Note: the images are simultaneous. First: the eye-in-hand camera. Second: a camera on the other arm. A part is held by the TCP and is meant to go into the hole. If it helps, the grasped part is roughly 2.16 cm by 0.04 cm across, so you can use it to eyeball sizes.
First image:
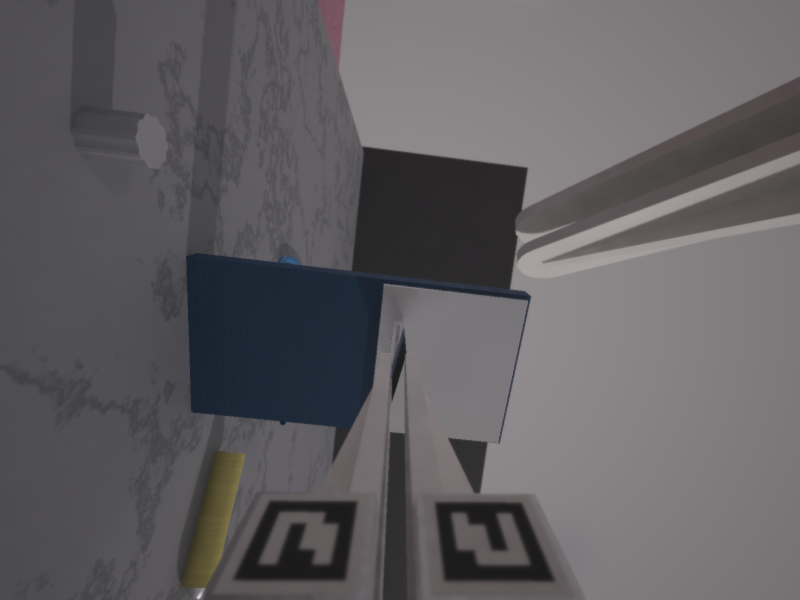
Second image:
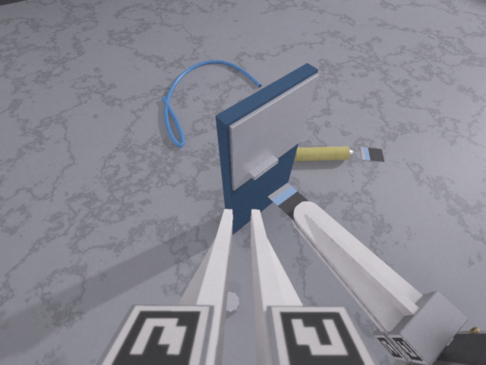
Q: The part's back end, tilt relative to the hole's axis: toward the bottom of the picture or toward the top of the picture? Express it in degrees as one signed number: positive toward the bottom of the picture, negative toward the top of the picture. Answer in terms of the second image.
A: -1
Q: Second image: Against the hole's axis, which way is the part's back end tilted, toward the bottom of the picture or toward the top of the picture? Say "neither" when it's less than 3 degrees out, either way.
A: neither
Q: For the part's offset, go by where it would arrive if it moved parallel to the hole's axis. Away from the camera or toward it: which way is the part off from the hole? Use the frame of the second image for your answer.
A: toward
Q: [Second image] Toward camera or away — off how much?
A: 3.2 mm toward the camera.
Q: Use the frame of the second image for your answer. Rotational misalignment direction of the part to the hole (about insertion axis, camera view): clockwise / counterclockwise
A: clockwise
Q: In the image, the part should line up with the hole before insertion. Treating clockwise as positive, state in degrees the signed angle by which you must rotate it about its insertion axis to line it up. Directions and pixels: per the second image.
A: -9°
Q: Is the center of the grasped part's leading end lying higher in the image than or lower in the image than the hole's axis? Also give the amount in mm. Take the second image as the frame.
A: Lower, 5.5 mm
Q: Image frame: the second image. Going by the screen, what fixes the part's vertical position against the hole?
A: Bring it higher
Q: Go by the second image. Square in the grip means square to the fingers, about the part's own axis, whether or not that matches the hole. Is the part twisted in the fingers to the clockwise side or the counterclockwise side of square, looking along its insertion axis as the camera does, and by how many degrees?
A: the clockwise side, 15 degrees
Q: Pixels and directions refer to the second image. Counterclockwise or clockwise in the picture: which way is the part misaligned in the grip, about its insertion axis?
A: clockwise
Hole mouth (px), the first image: [395, 347]
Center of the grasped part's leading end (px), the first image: [397, 350]
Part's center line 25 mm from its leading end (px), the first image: [397, 378]
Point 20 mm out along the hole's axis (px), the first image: [394, 366]
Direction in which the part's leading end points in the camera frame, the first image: [-0.03, -0.28, 0.96]
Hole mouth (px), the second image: [266, 169]
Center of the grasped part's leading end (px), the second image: [277, 189]
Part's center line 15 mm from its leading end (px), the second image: [292, 202]
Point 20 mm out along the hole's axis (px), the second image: [285, 186]
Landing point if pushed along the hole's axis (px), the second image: [260, 174]
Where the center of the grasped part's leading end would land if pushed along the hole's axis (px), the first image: [397, 335]
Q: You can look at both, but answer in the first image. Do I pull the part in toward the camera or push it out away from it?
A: Push it out away from the camera, 6.3 mm.
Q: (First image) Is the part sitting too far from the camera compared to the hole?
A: No
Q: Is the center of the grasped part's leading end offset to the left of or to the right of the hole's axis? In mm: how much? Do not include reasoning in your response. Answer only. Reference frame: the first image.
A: Right, 0.6 mm
